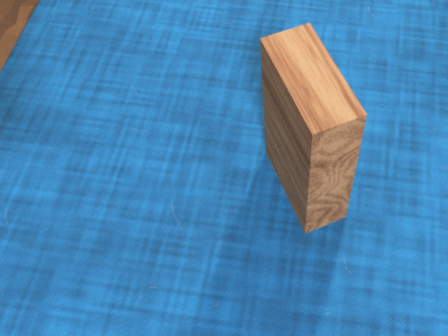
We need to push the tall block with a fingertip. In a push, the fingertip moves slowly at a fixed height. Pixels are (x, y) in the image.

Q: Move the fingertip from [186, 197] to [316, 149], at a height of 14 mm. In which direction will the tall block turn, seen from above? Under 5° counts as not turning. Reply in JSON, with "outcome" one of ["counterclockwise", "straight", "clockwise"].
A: {"outcome": "clockwise"}
